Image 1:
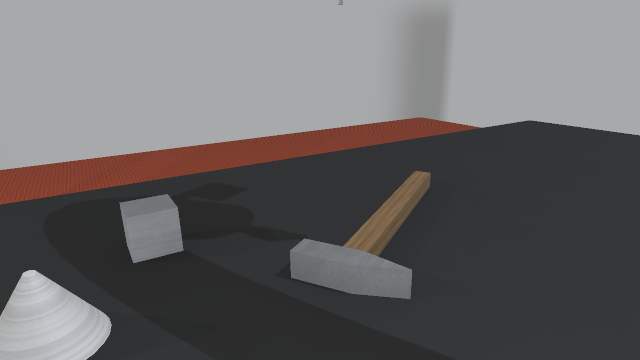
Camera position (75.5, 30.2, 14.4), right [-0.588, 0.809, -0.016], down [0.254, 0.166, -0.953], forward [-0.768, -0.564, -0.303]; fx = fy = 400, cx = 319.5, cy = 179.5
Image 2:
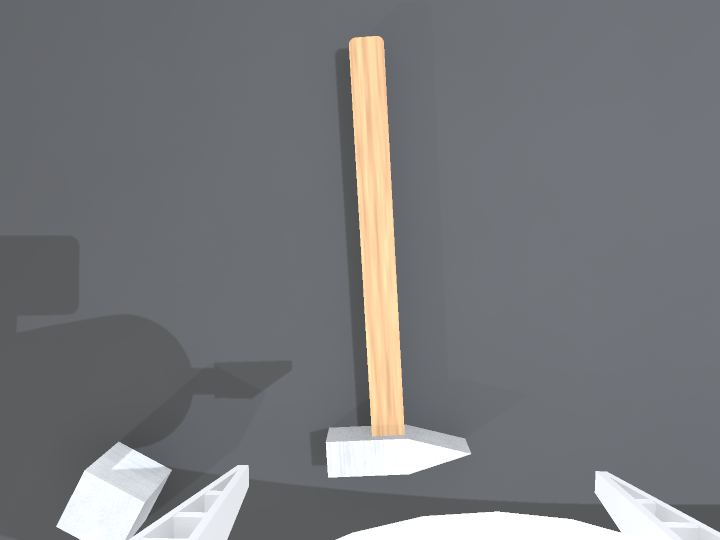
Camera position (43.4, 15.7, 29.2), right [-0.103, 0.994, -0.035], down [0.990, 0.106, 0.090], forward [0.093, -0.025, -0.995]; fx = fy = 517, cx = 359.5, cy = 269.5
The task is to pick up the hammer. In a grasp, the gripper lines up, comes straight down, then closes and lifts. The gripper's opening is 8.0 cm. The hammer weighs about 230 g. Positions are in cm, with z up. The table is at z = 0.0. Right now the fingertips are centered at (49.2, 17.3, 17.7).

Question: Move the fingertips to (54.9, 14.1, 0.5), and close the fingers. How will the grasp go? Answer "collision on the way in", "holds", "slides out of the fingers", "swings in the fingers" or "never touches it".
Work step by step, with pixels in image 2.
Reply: Open fingertips: (259, 418) and (398, 420)
Their height above the table: 0.5 cm
Way in: a finger hits the hammer at (399, 422).
Answer: collision on the way in

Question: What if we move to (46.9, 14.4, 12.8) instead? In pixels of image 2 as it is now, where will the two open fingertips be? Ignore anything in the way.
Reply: (205, 324) and (452, 326)
